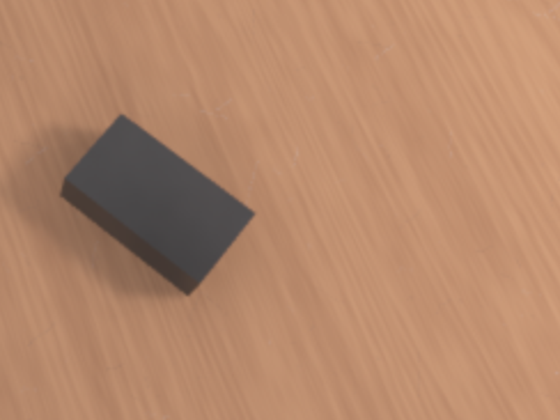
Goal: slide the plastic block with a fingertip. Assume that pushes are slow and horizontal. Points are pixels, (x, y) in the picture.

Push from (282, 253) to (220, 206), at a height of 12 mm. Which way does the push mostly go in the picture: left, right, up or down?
left

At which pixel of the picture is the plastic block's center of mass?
(154, 204)

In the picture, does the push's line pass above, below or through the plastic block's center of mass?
Above it

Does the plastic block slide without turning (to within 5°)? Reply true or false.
false
